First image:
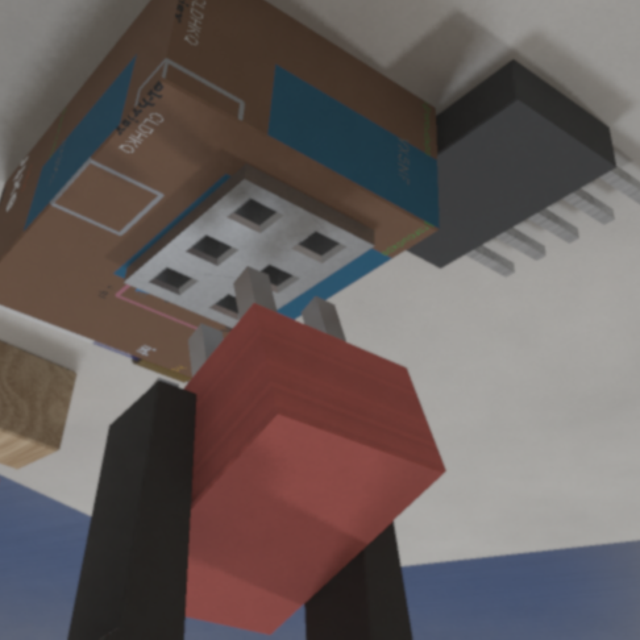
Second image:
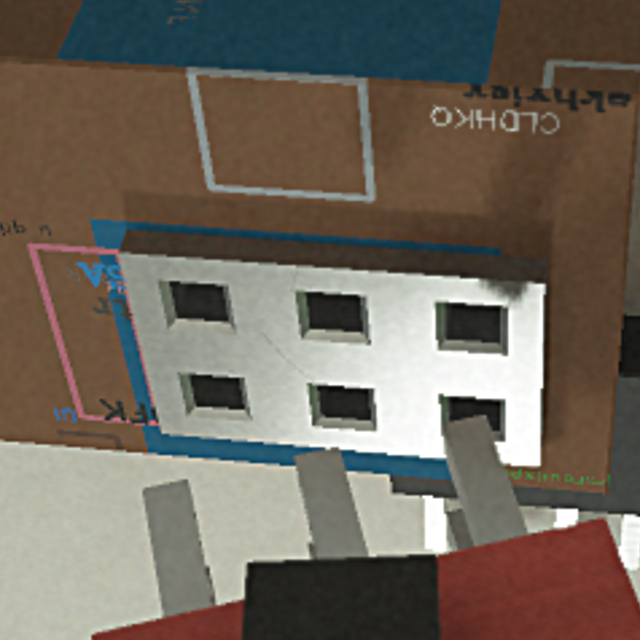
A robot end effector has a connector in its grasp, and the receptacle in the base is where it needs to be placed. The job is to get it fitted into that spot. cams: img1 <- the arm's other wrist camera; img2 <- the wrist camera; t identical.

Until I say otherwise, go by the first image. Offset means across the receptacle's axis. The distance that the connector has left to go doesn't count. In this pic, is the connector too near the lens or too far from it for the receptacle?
Too near
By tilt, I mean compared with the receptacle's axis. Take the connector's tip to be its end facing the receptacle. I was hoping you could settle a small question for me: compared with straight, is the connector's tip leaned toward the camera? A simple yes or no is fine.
No
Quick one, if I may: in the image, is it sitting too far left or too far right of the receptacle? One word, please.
right
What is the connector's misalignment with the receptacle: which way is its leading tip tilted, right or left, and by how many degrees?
Left, 12 degrees
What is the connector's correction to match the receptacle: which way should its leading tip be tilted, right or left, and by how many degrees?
Right, 12 degrees
